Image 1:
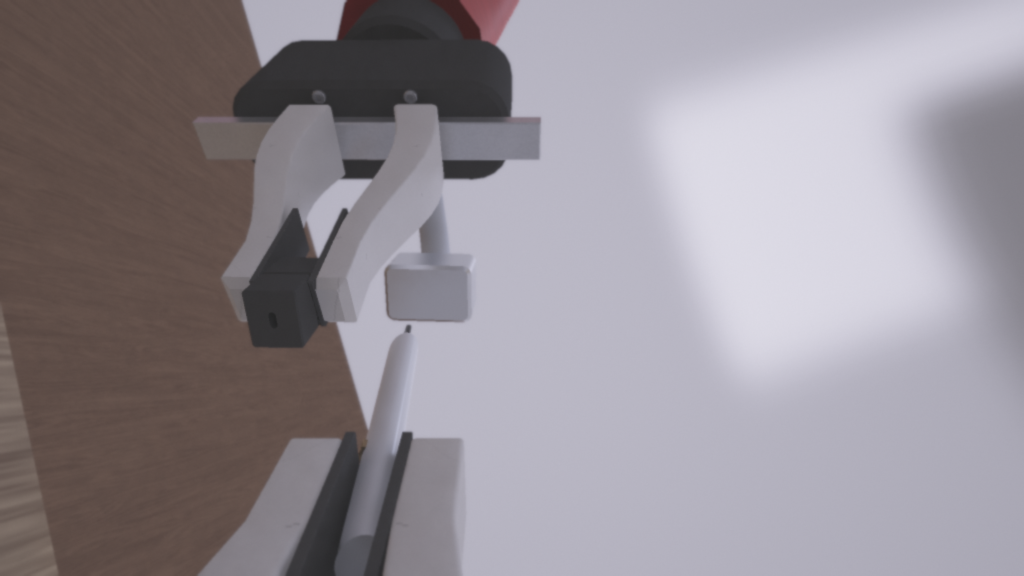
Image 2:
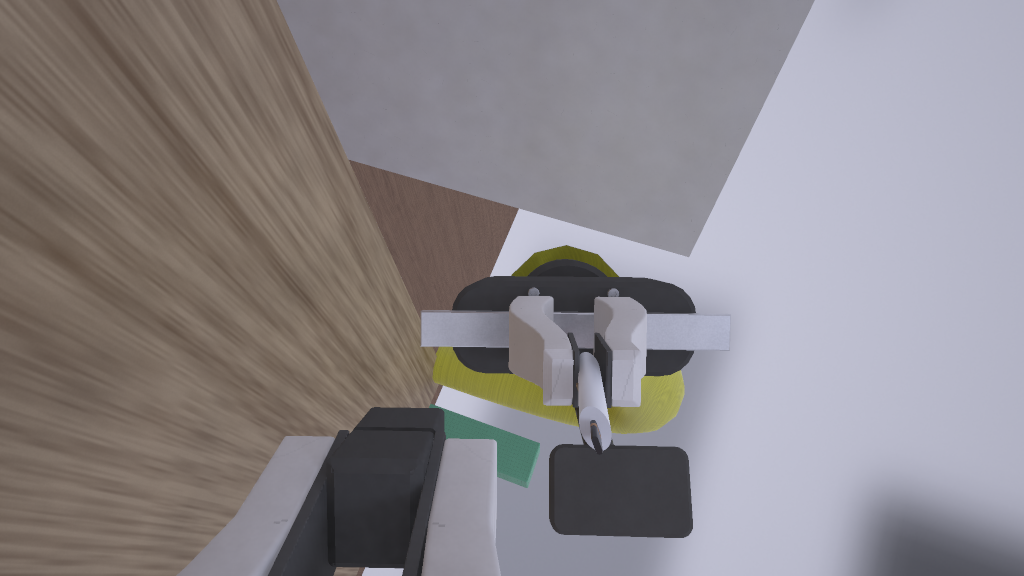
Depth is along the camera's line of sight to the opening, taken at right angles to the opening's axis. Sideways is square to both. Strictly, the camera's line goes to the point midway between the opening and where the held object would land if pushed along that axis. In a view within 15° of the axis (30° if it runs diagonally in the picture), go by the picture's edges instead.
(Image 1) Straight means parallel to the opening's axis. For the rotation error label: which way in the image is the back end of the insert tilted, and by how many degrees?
Right, 4°

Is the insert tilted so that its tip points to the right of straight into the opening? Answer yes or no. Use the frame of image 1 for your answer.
no

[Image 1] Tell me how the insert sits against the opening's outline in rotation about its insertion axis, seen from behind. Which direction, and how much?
Clockwise, 22 degrees

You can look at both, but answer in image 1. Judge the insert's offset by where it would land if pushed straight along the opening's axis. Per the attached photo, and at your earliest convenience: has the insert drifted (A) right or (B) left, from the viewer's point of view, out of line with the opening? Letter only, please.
A

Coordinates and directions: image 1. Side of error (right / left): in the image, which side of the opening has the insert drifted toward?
Right

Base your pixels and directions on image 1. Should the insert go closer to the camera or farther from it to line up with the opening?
Farther

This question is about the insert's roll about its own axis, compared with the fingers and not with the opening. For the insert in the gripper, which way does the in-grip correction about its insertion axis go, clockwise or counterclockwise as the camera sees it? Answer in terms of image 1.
counterclockwise

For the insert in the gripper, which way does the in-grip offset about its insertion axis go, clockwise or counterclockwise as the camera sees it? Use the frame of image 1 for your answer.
clockwise

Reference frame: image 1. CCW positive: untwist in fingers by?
+21°

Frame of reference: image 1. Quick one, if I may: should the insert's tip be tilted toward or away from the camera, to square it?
Toward

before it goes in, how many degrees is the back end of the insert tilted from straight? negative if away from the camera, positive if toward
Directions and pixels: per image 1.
+3°
